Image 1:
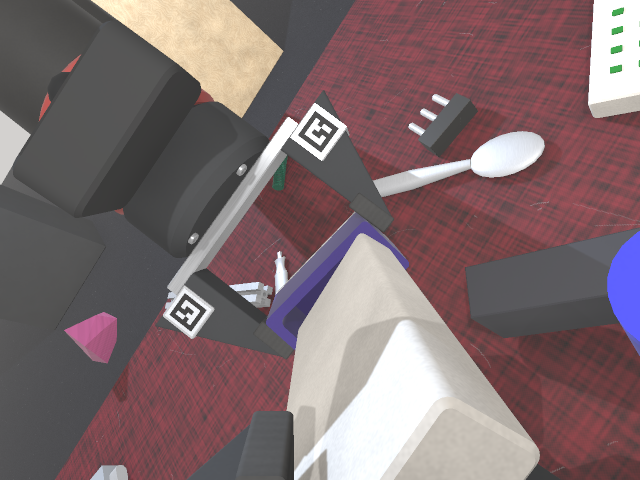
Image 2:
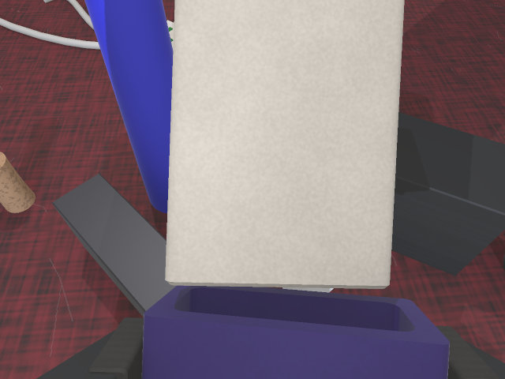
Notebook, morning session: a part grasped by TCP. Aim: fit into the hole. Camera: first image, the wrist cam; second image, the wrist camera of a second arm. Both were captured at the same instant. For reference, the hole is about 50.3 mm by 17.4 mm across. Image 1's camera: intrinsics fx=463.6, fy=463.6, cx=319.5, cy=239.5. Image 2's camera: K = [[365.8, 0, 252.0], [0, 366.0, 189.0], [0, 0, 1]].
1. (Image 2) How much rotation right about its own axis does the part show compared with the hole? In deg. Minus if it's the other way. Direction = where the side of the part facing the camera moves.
+12
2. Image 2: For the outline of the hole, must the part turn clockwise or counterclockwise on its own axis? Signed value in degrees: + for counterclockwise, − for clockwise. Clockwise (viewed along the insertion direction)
-12
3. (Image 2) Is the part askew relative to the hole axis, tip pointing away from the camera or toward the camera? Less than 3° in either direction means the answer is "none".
none
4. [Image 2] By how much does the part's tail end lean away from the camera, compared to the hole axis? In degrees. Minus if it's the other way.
0
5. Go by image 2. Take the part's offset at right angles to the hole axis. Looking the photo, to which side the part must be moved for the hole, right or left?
Right
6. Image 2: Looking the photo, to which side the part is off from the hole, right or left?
Left
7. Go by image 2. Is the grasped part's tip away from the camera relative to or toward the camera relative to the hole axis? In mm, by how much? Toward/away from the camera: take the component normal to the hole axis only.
0.5 mm away
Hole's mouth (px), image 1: [336, 293]
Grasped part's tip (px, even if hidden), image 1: [343, 292]
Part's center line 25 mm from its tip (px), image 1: [347, 313]
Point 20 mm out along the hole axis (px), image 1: [338, 309]
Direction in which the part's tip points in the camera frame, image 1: [0.01, -0.17, 0.99]
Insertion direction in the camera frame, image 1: [0.01, -0.17, 0.99]
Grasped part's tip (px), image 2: [275, 278]
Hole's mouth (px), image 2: [290, 306]
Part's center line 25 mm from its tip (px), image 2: [280, 168]
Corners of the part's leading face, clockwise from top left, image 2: [176, 269], [363, 273], [387, 289], [168, 285]
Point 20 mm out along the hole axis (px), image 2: [294, 217]
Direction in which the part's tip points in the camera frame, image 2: [-0.04, 1.00, 0.03]
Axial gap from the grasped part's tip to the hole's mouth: 5.9 mm
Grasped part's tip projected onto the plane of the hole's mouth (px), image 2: [274, 304]
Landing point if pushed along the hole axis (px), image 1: [343, 288]
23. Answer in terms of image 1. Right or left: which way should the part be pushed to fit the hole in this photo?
It should be pushed to the left.
